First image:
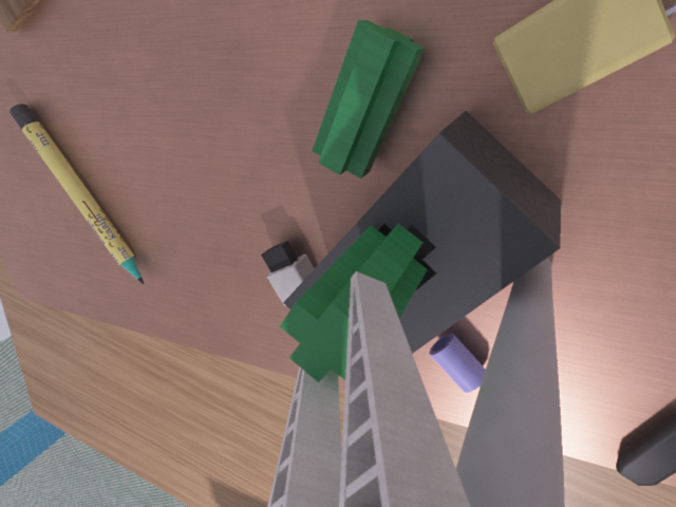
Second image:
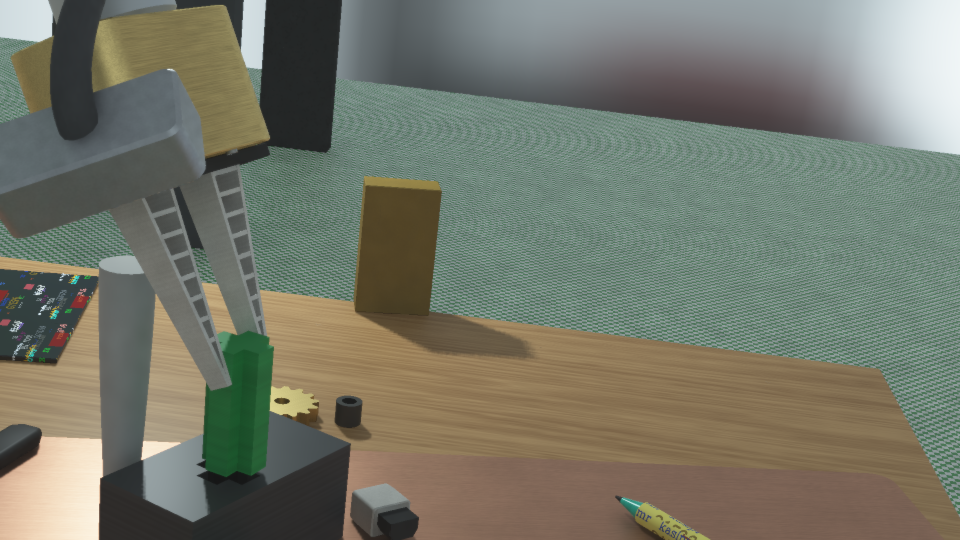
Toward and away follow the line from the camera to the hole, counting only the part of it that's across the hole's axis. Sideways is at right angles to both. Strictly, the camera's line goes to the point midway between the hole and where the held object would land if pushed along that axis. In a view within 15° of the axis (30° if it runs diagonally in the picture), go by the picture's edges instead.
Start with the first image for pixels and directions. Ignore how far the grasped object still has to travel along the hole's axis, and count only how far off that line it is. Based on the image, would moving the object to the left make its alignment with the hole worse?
Yes
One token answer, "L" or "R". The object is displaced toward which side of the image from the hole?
L
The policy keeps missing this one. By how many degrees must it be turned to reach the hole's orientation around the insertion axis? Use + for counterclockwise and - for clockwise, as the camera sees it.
-7°
